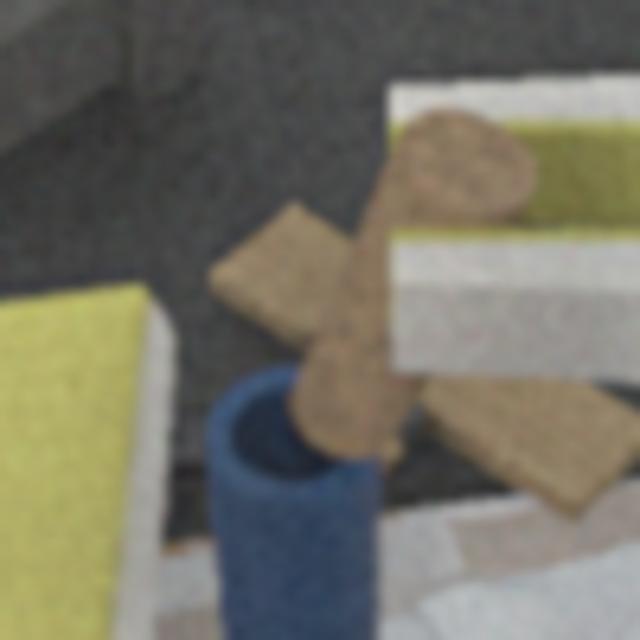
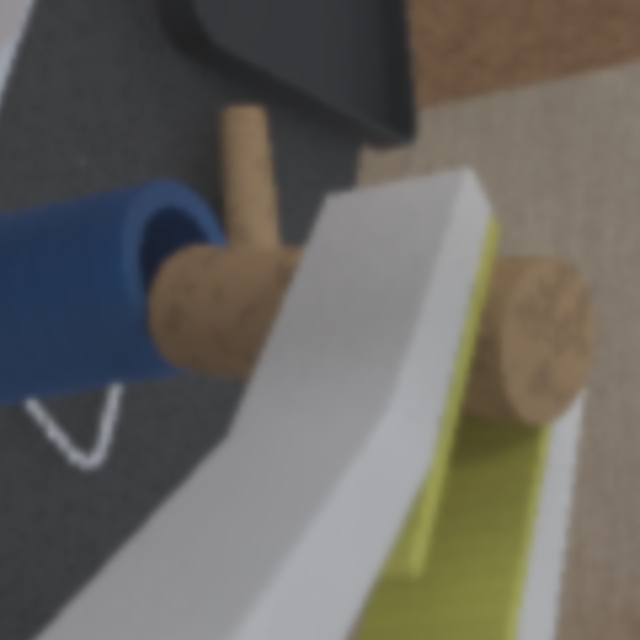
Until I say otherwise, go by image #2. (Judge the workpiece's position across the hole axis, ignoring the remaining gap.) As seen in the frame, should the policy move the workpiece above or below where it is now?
Above

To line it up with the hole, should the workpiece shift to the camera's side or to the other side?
the other side

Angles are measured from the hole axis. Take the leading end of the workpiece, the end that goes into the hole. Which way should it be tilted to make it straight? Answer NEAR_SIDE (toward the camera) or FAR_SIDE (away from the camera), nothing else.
NEAR_SIDE

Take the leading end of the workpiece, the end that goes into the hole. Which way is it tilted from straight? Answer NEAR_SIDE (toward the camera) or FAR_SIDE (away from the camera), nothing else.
FAR_SIDE

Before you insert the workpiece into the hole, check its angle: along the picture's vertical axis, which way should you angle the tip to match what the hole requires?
Down
